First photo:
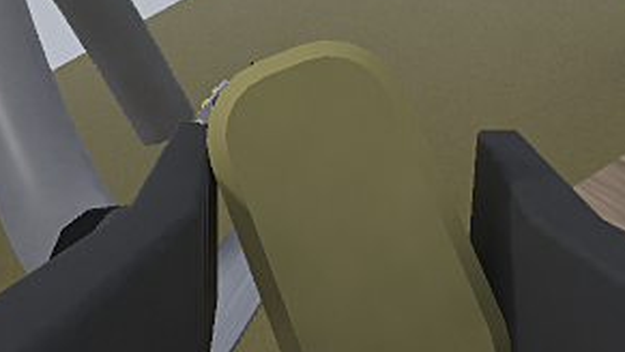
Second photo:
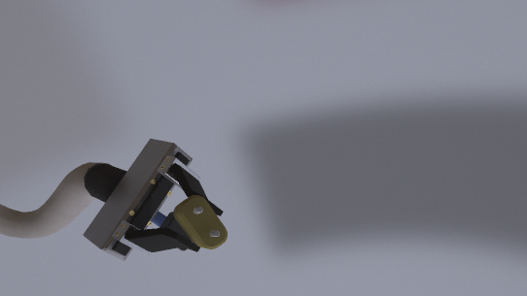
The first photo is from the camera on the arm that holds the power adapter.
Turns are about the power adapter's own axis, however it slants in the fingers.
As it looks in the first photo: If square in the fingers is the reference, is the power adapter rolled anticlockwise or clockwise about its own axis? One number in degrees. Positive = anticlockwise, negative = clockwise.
+23
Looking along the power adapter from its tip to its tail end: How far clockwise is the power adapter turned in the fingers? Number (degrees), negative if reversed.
+23
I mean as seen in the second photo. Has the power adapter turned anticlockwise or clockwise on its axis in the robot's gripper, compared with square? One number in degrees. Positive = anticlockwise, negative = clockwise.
-23
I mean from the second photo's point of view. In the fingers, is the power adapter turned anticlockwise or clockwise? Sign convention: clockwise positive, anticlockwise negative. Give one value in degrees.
+23
